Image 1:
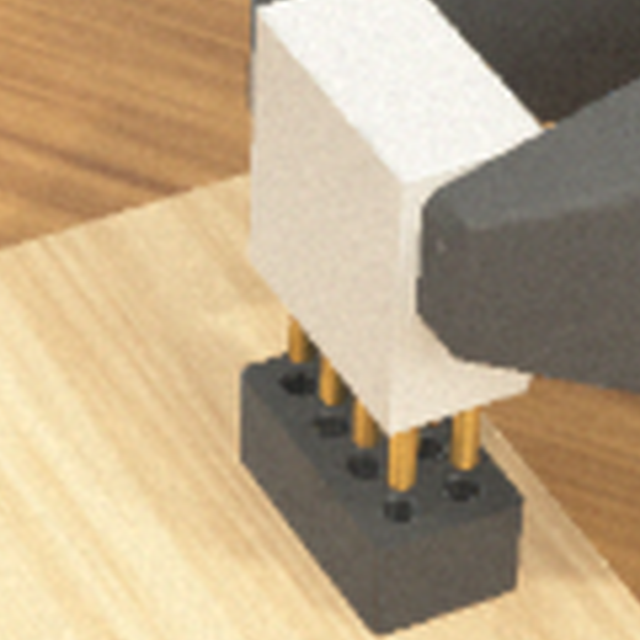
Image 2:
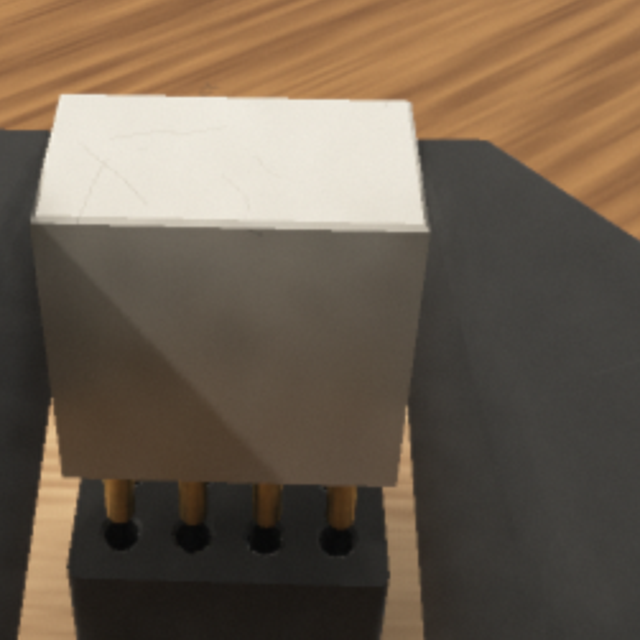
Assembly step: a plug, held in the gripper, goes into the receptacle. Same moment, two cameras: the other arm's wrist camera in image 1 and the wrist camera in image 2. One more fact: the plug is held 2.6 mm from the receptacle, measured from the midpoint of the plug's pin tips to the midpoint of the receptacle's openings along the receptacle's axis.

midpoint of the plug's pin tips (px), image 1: (381, 406)
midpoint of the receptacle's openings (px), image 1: (380, 434)
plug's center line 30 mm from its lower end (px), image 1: (400, 75)
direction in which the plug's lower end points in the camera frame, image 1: [0.02, 0.69, 0.72]
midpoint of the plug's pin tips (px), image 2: (231, 481)
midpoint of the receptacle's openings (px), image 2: (230, 503)
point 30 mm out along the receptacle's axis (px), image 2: (231, 195)
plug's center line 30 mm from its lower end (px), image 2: (232, 161)
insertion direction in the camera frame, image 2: [-0.01, 0.82, 0.57]
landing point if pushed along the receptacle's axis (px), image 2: (231, 503)
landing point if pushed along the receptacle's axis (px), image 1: (380, 433)
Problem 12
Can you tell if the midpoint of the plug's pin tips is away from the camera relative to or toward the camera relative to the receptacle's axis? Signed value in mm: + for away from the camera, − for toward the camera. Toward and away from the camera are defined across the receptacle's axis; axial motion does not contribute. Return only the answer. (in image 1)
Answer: 0
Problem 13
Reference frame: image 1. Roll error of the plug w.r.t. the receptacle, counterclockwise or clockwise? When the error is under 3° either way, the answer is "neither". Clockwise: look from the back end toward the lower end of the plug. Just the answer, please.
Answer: neither
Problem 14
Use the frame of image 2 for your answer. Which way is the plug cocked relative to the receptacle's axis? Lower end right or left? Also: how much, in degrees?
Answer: 0°
